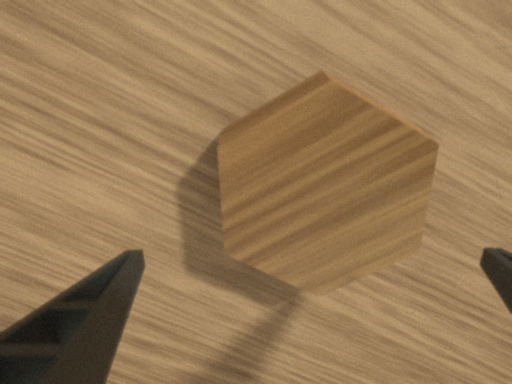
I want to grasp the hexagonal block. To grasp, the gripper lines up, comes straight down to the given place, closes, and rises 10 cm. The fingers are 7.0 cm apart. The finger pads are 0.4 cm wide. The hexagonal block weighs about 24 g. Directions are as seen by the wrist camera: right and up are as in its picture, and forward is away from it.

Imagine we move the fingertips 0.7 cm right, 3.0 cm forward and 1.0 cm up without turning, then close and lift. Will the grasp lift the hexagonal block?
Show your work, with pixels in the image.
Open fingertips: (198, 203) and (445, 202)
Their height above the table: 0.7 cm
Way in: clear.
The fingers overlap it by 0.9 cm from their tips.
Width at the pads: 5.2 cm
Once gripped, the pads press on it head-on.
Weight: about 24 g
Center of mass: (320, 189), 0.5 cm horizontally from the middle of where it's gripped
The pads can hold that.
Answer: Yes.
